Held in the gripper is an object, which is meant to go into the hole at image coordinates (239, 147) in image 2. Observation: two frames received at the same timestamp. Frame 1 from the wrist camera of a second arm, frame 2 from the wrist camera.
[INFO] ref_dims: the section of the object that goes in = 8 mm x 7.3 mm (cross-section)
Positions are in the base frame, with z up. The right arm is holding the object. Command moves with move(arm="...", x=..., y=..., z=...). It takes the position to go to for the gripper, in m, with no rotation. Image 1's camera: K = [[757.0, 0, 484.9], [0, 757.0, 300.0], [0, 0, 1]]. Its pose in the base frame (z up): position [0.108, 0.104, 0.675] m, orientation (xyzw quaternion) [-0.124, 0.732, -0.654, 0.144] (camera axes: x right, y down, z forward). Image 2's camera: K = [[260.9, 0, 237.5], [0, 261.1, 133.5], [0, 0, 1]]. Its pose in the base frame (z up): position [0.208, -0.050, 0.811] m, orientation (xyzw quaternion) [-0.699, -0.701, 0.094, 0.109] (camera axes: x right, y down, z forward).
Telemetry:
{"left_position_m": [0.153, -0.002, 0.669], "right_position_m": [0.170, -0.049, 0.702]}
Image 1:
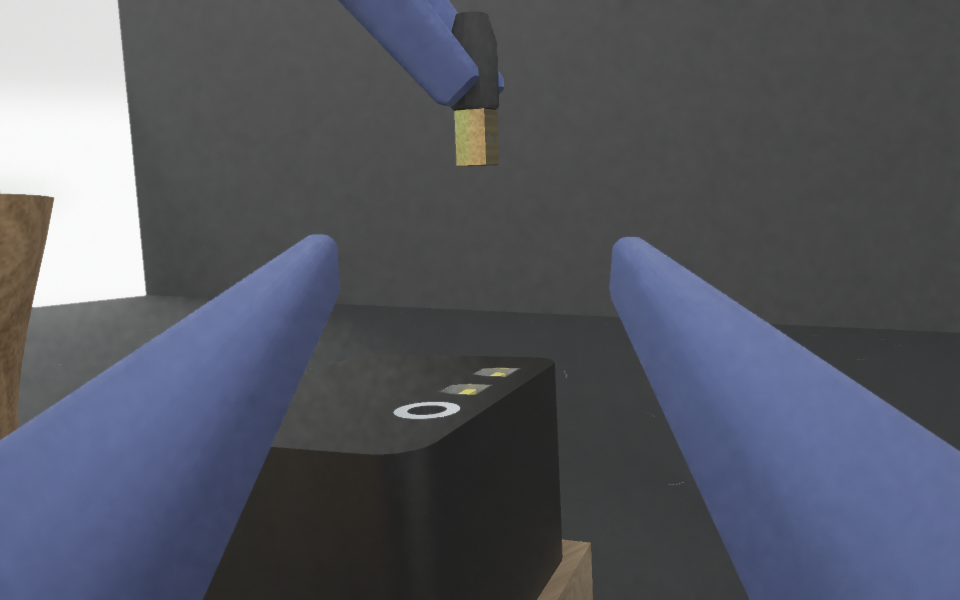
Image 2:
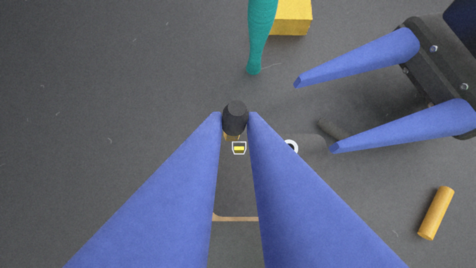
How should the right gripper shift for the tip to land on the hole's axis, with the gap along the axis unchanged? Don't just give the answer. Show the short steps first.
Now at [0.170, -0.049, 0.702]
Move by [-0.004, 0.005, 0.000]
x: 0.170 - 0.004 = 0.166
y: -0.049 + 0.005 = -0.044
z: 0.702 + 0.000 = 0.702
Final answer: move(arm="right", x=0.166, y=-0.044, z=0.702)
